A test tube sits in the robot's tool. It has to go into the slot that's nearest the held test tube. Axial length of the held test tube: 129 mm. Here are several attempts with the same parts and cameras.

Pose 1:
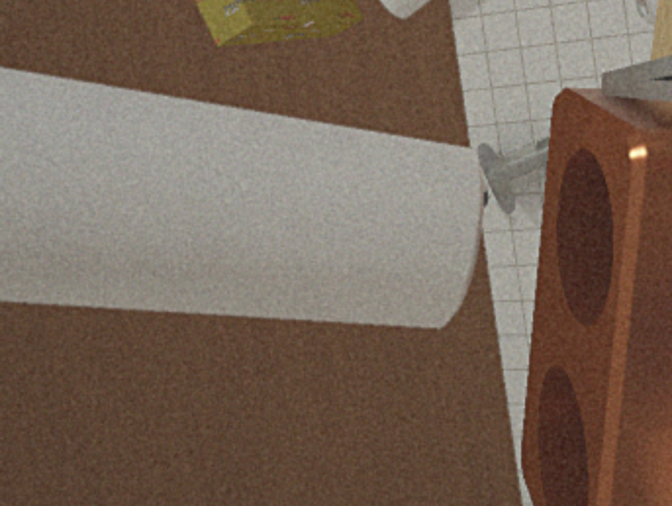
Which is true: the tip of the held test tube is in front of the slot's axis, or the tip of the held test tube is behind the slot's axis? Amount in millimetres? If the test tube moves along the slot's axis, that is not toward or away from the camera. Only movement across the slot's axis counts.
5.0 mm in front
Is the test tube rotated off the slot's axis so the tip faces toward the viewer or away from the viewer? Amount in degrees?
5° away

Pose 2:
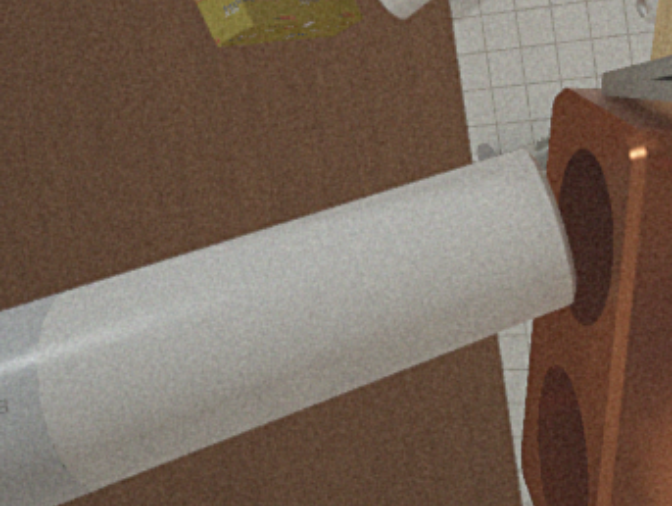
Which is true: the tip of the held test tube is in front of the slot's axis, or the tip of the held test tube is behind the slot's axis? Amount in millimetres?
0.5 mm in front
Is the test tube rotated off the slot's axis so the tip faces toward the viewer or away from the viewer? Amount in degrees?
8° toward

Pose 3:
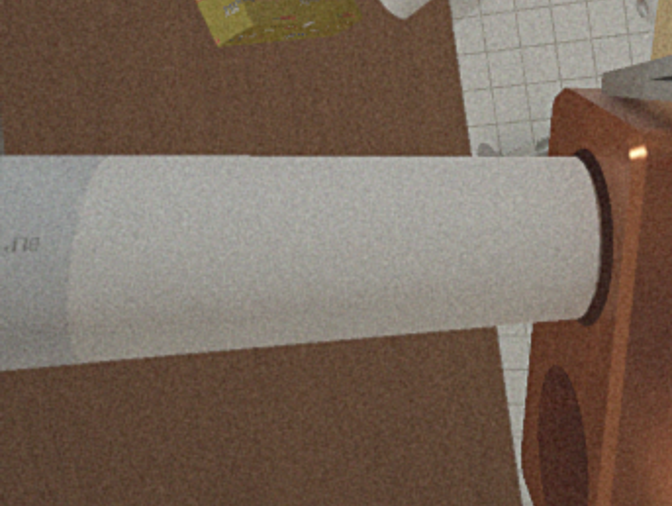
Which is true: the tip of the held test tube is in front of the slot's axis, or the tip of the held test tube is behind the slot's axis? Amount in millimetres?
0.0 mm
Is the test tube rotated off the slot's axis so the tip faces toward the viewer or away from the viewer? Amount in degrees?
0°

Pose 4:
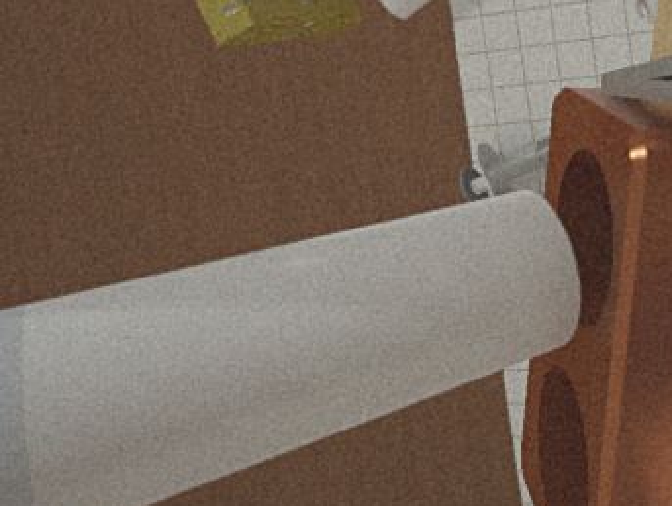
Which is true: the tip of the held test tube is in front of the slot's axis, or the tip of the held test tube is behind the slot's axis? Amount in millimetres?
4.5 mm behind
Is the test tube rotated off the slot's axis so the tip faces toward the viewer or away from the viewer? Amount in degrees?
10° away

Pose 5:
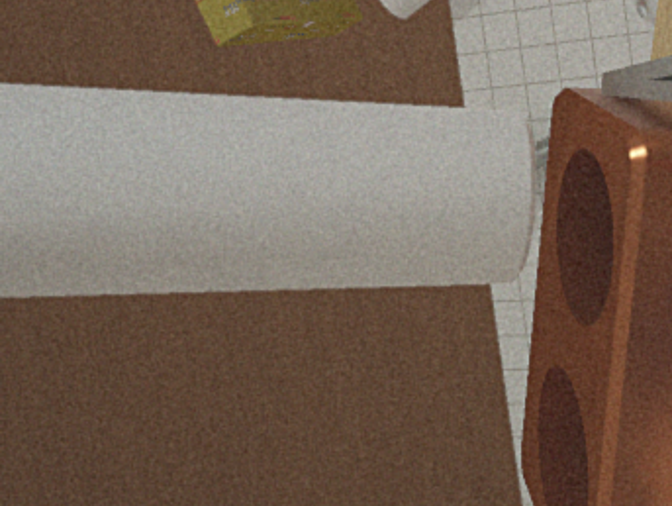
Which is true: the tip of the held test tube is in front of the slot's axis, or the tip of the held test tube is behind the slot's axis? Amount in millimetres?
5.6 mm in front
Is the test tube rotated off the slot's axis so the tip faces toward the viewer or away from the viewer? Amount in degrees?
2° toward

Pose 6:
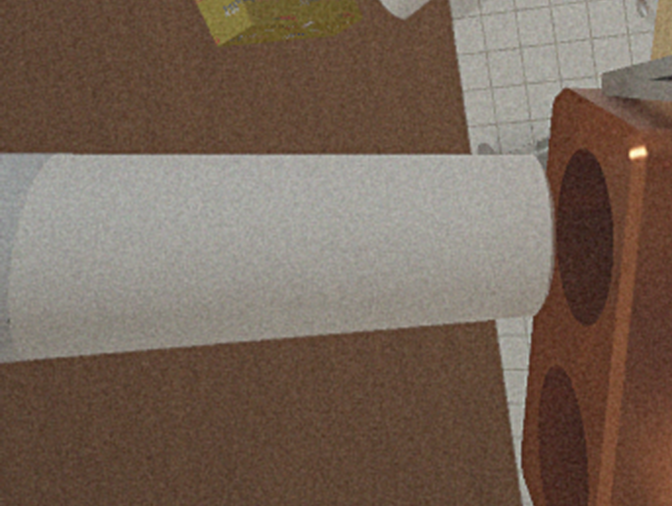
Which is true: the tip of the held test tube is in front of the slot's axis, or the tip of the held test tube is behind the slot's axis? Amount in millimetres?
3.0 mm behind
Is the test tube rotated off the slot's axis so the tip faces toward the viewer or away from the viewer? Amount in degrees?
0°
